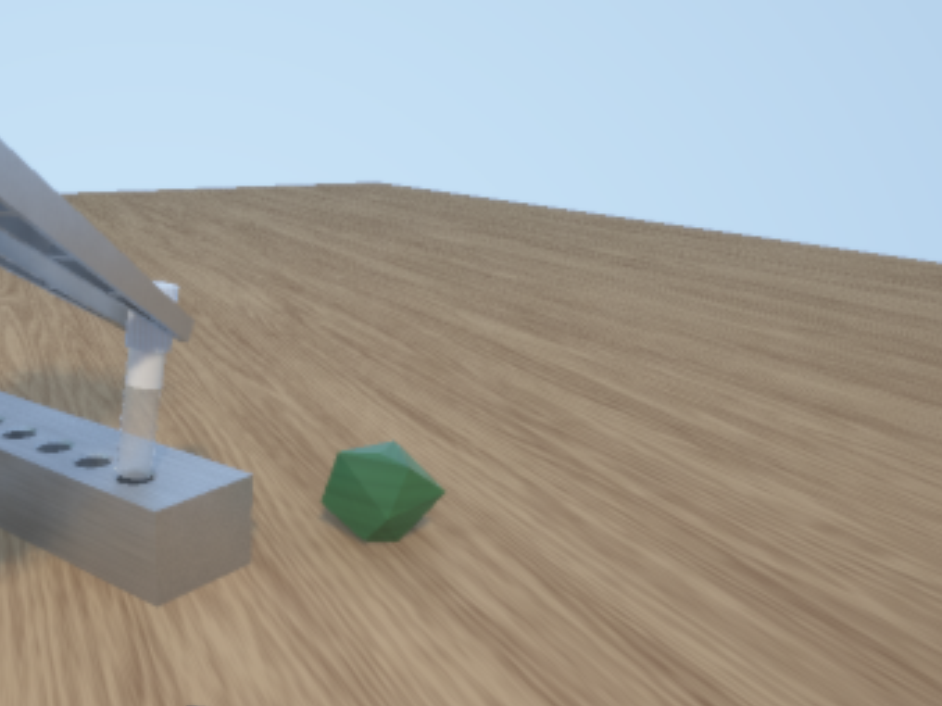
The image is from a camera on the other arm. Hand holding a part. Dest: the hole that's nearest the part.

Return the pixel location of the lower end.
(133, 474)
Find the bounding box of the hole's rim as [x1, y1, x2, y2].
[115, 469, 154, 483]
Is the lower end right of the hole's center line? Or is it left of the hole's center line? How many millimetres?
0 mm
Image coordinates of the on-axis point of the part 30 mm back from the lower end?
(147, 345)
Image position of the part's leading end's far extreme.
(132, 469)
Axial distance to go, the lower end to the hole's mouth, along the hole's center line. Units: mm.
1 mm
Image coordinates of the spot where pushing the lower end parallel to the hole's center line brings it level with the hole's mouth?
(133, 477)
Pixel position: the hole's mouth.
(135, 476)
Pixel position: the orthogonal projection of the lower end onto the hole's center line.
(135, 473)
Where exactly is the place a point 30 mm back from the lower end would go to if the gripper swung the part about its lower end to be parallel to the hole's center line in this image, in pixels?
(129, 346)
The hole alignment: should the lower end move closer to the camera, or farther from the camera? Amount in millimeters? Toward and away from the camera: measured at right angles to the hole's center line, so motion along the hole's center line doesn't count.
farther, 1 mm
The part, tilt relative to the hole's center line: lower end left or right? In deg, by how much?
left, 8°
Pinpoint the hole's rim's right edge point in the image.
(154, 475)
